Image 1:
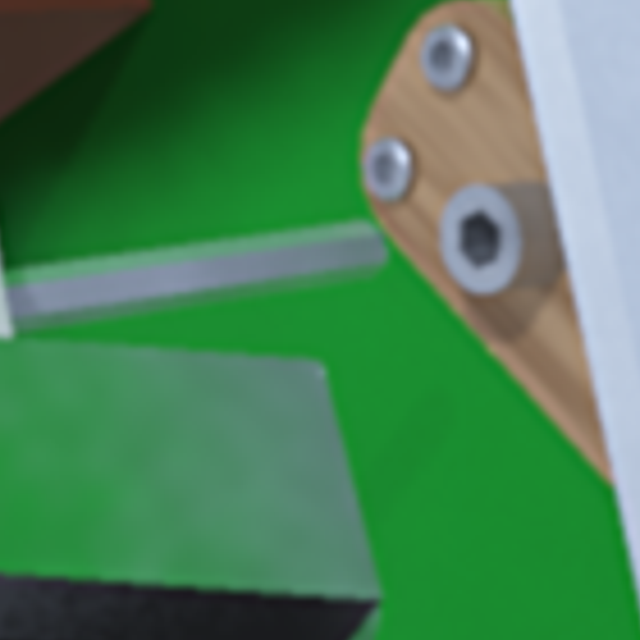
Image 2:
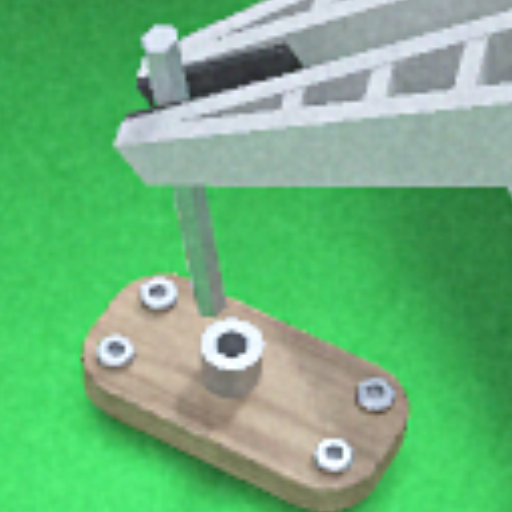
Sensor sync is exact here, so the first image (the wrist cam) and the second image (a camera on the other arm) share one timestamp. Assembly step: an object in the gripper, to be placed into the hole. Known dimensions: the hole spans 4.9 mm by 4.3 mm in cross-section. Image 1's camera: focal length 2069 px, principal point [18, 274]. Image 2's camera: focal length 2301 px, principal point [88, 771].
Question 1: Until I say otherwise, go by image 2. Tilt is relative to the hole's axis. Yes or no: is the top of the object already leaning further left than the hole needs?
yes
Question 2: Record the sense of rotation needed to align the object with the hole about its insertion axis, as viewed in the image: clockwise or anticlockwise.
clockwise
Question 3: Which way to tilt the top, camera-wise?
Away from the camera.
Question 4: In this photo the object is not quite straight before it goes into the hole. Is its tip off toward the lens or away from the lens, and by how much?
Away from the lens, 4°
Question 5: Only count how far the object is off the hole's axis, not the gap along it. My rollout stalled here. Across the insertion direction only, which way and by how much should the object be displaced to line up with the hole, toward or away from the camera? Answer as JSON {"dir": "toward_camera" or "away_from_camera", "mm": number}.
{"dir": "away_from_camera", "mm": 0.6}
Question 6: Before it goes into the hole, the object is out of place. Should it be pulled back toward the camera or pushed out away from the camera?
Pushed out
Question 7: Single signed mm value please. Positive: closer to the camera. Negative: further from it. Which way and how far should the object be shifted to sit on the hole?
-0.6
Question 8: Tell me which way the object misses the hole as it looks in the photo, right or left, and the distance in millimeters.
Left, 2.9 millimeters
